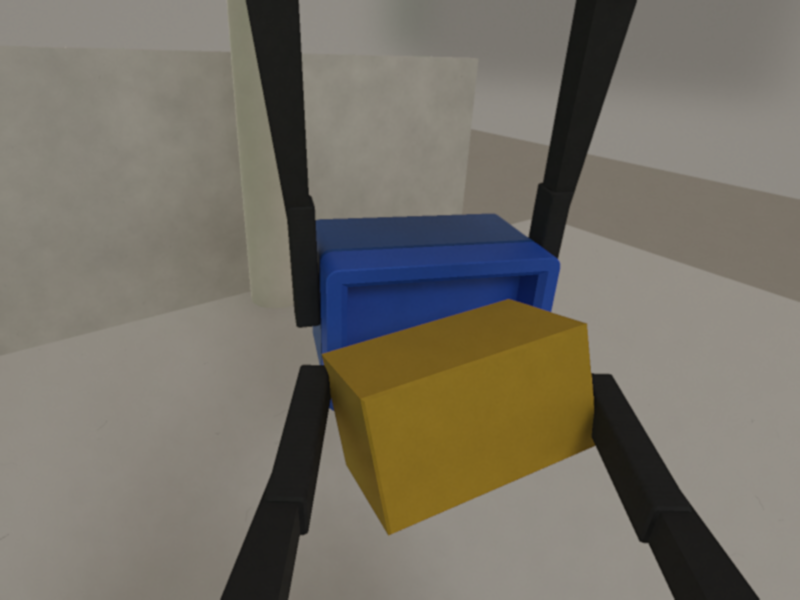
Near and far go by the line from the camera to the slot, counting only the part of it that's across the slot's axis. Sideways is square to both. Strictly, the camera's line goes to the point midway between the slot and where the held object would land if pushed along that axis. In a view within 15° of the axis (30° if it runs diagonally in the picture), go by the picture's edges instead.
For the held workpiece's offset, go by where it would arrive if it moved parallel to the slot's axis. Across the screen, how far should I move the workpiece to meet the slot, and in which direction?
10 mm to the right
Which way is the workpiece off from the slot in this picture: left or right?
left
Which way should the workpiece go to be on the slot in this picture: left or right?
right
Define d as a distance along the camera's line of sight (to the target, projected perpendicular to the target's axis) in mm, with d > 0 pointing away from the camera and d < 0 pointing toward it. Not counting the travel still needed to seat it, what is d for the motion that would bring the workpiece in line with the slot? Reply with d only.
5
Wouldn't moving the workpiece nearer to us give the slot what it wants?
No
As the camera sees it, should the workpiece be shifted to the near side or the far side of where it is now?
the far side
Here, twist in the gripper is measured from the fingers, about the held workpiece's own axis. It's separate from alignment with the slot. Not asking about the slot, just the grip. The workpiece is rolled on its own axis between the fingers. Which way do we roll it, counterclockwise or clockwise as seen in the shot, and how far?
Clockwise, 13°
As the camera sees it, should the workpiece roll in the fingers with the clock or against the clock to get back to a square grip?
with the clock
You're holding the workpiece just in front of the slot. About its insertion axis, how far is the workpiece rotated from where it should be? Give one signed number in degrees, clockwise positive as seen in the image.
-8°
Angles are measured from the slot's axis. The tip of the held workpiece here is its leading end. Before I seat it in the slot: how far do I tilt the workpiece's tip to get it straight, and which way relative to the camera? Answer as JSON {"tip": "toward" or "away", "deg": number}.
{"tip": "toward", "deg": 10}
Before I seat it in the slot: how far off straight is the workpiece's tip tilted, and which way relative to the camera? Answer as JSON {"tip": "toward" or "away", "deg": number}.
{"tip": "away", "deg": 10}
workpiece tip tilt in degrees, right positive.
-14
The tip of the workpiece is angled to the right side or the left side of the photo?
It is angled to the left side.
